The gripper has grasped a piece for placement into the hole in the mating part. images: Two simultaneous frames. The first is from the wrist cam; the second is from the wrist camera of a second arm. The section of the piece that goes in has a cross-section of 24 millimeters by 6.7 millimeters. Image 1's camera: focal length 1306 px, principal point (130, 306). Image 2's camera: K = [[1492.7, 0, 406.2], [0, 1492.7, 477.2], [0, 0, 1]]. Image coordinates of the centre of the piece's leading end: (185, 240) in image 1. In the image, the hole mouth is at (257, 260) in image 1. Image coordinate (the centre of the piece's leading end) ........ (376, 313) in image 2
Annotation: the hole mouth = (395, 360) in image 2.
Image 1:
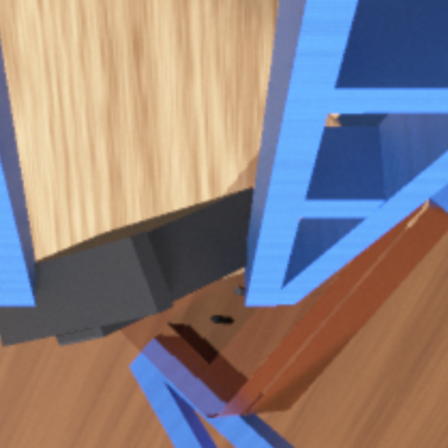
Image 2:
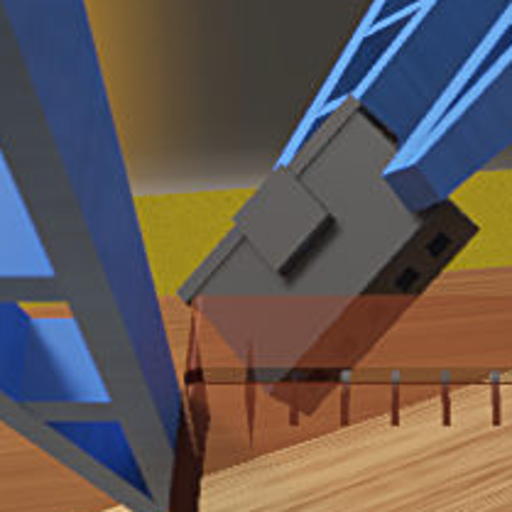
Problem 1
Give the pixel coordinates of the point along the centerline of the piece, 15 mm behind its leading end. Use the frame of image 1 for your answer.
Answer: (79, 288)
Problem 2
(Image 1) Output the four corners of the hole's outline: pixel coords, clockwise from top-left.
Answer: (307, 153), (354, 195), (209, 365), (166, 322)
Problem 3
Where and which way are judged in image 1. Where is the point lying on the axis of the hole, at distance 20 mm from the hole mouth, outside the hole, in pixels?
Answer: (187, 245)
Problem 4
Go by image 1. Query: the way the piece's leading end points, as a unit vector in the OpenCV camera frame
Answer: [0.71, -0.34, 0.62]
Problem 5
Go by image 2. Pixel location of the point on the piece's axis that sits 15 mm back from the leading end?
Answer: (295, 223)
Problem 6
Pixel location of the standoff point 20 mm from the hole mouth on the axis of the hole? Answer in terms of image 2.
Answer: (396, 201)
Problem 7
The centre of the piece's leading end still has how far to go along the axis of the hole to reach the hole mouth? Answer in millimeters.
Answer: 9.7 mm
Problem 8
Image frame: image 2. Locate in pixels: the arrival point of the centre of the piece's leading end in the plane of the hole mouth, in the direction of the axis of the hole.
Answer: (374, 393)
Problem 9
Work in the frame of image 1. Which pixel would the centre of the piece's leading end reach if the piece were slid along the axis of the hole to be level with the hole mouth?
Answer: (219, 248)
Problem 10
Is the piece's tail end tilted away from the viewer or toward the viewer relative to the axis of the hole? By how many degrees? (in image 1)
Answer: Away, 18.8 deg
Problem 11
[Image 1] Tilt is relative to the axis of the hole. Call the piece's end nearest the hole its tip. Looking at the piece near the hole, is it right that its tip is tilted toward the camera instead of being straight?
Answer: Yes
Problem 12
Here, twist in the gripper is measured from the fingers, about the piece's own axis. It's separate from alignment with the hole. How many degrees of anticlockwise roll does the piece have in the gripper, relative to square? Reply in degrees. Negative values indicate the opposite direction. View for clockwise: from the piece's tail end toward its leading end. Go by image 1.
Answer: 29.0
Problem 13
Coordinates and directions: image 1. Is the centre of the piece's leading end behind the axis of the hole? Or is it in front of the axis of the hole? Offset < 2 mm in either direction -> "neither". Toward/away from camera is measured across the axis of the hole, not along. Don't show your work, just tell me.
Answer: Behind
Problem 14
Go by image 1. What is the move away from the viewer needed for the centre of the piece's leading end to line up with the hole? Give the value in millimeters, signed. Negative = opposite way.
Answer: -4.7
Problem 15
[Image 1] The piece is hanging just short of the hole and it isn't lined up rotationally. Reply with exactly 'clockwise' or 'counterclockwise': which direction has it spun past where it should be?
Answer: clockwise
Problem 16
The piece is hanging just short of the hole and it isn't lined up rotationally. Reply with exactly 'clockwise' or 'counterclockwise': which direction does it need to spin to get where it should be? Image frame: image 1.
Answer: counterclockwise
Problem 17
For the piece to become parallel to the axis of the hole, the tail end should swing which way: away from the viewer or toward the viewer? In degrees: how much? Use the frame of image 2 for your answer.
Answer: Toward, 3.3 deg
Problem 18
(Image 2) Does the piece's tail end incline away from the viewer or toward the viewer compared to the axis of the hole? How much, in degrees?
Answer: Away, 3.3 deg
